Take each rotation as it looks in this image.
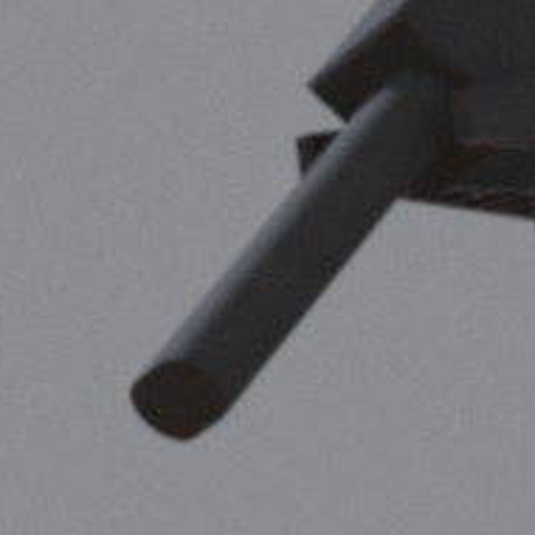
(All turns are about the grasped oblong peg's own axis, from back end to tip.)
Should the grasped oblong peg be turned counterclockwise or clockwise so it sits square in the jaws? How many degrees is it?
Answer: Clockwise, 16.6°
